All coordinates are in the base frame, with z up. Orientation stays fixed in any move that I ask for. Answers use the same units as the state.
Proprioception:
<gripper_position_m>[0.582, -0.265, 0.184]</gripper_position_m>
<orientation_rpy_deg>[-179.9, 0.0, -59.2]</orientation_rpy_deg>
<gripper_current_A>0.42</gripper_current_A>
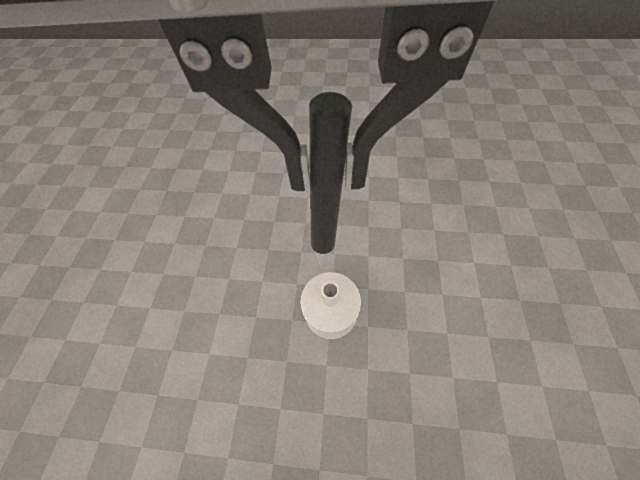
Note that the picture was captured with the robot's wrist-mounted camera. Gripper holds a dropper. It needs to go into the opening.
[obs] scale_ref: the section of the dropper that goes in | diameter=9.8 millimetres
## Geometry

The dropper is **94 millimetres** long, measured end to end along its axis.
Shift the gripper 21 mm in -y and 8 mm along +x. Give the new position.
[0.590, -0.286, 0.184]
